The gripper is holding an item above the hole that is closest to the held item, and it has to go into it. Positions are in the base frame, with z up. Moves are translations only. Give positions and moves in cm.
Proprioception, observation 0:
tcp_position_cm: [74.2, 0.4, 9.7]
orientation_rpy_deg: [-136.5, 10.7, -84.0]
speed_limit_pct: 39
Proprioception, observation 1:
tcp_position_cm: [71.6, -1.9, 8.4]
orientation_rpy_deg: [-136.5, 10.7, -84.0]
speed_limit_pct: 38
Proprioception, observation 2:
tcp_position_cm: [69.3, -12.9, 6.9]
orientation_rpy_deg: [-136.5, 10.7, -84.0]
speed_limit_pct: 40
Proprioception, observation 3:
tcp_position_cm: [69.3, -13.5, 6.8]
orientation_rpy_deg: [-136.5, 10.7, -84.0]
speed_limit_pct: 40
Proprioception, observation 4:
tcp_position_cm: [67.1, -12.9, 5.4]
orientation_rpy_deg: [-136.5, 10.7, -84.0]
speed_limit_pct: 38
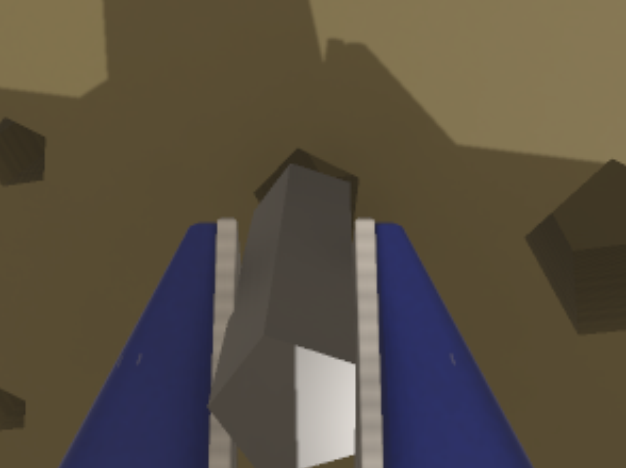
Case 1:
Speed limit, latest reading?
38%
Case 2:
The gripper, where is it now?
[67.1, -12.9, 5.4]
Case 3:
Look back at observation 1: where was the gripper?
[71.6, -1.9, 8.4]
